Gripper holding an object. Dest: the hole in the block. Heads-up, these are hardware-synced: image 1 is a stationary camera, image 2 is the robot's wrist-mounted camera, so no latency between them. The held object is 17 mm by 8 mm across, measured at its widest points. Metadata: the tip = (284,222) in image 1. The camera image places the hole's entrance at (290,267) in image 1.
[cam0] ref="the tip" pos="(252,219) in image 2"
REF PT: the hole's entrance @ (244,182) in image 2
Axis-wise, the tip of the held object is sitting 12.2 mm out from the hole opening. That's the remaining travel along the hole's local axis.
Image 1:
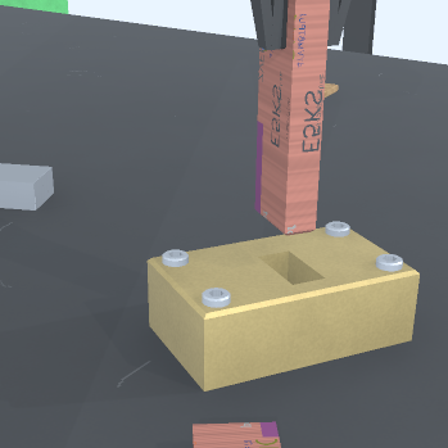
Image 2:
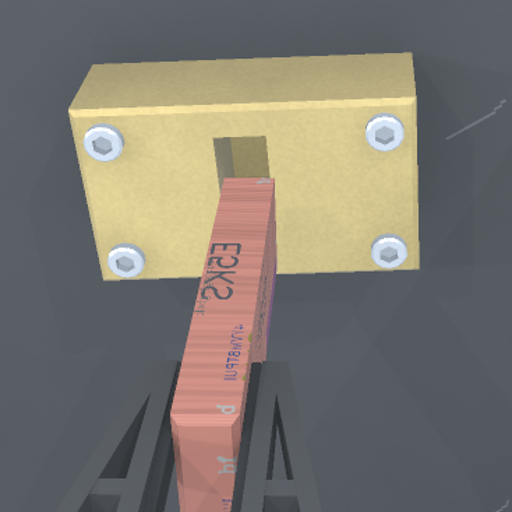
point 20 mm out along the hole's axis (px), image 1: (294,190)
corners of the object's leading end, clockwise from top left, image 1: (259,213), (282,210), (309,232), (286,235)
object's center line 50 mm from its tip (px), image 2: (214,436)
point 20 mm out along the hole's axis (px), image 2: (232,246)
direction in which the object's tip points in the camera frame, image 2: [-0.01, -0.51, 0.86]
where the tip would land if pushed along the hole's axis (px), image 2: (258,182)
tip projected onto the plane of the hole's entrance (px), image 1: (282,268)
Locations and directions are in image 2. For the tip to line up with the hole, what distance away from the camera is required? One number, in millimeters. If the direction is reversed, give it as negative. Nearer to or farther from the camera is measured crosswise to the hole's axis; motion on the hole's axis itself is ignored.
1
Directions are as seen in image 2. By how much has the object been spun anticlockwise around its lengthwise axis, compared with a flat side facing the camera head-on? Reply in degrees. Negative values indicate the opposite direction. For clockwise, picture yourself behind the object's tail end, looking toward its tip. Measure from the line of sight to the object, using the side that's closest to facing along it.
10
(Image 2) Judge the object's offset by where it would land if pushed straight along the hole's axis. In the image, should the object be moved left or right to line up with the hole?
Left
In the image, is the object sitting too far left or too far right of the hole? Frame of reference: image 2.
Right
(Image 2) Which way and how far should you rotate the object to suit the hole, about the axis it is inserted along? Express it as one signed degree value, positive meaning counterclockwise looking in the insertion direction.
+3°
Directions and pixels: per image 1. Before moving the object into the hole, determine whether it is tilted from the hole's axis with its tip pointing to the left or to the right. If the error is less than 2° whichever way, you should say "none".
none
